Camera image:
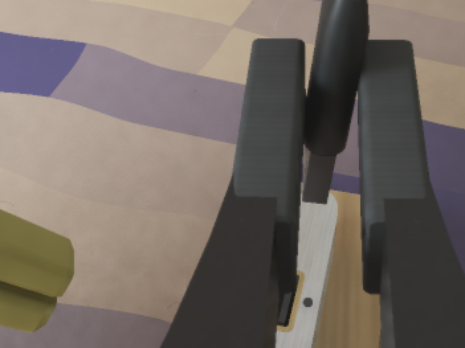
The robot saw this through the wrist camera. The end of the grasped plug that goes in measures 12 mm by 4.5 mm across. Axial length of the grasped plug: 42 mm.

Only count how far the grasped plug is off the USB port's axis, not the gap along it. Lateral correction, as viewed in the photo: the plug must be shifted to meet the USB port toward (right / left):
Left
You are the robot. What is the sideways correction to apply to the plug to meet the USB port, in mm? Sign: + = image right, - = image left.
-4.5 mm
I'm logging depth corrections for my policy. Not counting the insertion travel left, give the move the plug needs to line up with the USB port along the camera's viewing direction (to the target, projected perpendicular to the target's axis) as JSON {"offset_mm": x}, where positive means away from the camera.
{"offset_mm": -1.4}
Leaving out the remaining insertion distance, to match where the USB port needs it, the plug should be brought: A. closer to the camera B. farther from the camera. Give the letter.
A
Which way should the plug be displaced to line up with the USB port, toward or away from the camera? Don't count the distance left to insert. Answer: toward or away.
toward
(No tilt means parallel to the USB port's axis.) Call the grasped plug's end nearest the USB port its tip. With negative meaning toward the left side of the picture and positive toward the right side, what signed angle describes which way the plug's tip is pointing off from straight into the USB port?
-4°
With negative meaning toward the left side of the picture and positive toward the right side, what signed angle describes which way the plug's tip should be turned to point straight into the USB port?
+4°
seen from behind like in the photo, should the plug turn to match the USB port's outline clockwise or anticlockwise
clockwise
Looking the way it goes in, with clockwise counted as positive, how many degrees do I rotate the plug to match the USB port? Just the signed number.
+9
